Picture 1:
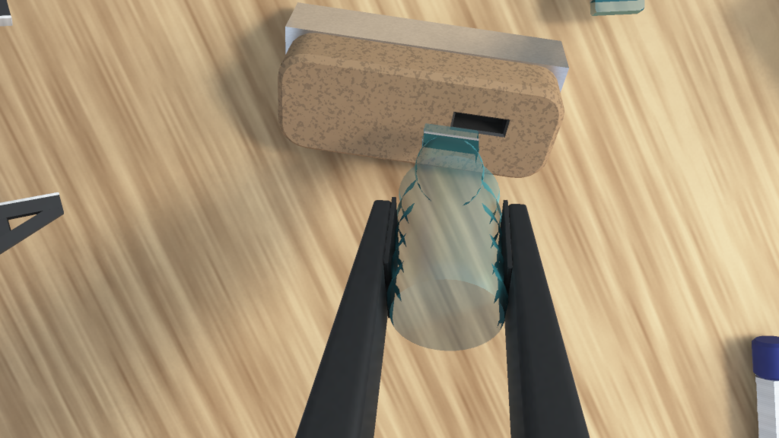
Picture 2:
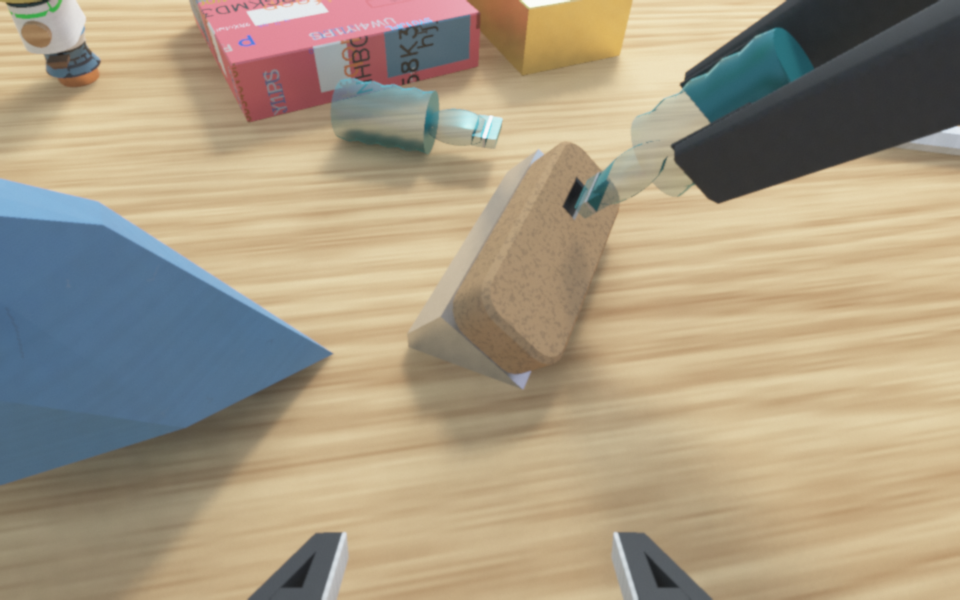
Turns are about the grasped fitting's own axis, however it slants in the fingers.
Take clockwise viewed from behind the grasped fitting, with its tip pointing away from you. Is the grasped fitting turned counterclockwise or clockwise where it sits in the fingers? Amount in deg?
9° clockwise
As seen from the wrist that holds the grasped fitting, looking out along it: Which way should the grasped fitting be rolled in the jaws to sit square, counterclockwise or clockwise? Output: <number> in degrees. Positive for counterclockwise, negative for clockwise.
9
